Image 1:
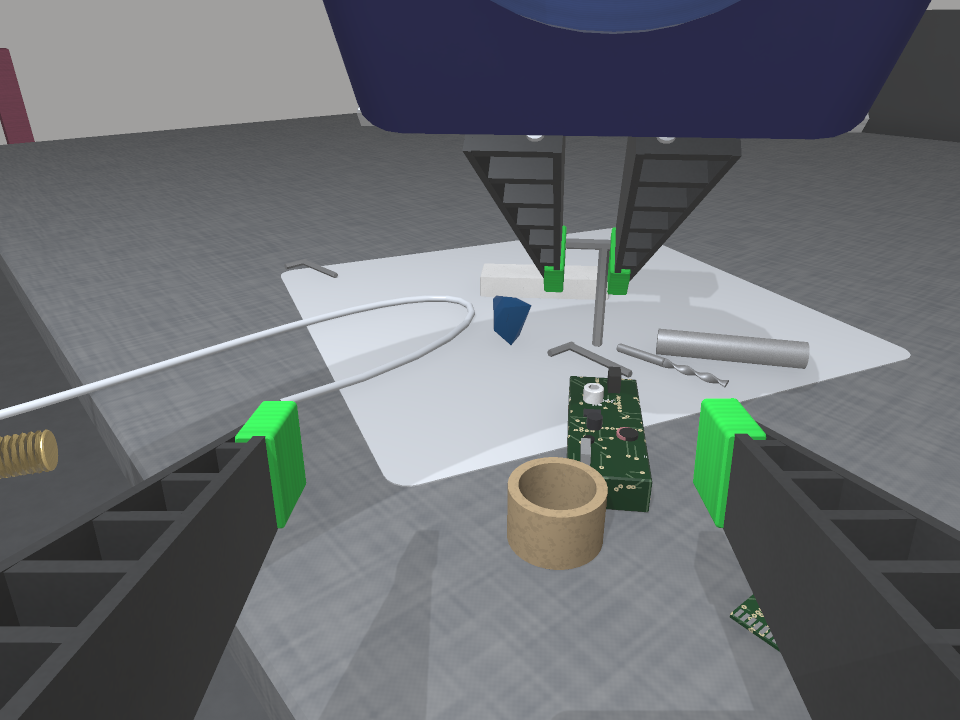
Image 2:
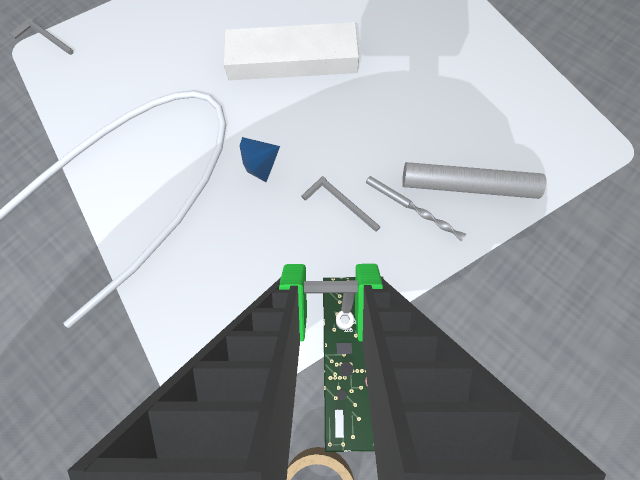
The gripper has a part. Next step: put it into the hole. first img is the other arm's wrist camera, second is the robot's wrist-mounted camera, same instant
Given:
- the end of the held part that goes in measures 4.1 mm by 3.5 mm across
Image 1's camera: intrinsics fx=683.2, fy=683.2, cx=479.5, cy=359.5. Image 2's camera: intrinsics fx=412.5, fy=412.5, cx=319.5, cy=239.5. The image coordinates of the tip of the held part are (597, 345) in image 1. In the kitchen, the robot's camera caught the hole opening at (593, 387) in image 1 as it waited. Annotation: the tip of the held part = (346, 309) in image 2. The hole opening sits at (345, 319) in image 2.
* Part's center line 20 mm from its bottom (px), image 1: (600, 299)
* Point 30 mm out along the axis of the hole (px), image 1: (599, 320)
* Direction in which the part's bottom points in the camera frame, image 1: [0.01, 0.90, 0.44]
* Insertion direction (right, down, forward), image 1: [0.01, 0.90, 0.44]
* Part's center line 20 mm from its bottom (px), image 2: (348, 300)
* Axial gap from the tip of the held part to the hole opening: 18.8 mm
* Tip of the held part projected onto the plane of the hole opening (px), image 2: (344, 316)
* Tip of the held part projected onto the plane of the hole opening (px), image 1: (593, 385)
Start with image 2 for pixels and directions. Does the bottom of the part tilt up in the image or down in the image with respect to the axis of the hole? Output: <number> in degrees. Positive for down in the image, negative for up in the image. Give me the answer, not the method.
0
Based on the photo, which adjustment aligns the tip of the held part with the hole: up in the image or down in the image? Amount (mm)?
1.2 mm down
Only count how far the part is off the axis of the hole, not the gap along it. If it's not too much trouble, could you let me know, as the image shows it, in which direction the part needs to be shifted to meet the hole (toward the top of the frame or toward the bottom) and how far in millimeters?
Toward the bottom of the frame, 1.2 mm
